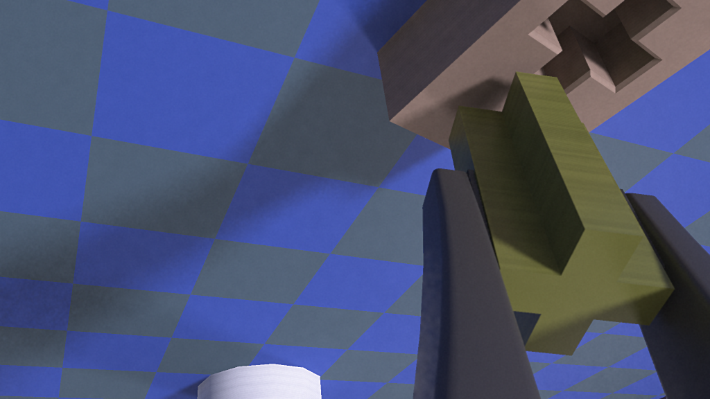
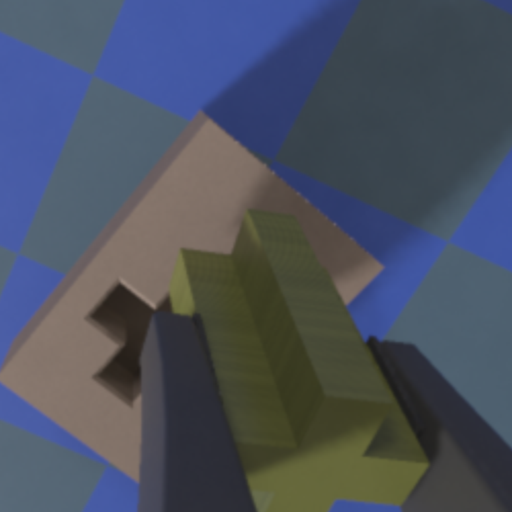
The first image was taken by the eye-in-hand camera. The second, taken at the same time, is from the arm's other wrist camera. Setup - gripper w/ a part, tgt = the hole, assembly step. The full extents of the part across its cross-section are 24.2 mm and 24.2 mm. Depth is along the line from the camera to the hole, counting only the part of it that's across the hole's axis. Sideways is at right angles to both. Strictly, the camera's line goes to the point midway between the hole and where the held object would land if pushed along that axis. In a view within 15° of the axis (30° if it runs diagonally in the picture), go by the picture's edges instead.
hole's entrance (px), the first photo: [597, 47]
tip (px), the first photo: [515, 131]
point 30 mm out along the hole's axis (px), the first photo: [663, 181]
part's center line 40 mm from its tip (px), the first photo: [572, 284]
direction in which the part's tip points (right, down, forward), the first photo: [0.00, -0.62, 0.78]
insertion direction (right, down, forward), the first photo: [-0.10, -0.81, 0.58]
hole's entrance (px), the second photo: [158, 342]
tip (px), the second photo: [246, 277]
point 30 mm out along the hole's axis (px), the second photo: [162, 421]
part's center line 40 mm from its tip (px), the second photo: [311, 459]
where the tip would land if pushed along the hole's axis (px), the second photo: [241, 267]
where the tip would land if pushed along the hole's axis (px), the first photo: [507, 109]

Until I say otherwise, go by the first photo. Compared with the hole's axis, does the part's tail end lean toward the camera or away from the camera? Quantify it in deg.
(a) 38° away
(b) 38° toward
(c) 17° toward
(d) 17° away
c

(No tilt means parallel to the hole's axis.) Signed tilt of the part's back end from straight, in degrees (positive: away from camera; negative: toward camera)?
-17°

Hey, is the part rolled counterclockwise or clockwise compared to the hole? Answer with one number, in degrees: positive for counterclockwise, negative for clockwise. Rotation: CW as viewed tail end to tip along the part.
28

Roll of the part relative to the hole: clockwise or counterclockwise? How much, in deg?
counterclockwise, 28°

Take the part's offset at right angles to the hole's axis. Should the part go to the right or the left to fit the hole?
It should go to the right.

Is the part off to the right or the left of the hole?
It's off to the left.

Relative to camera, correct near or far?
Near
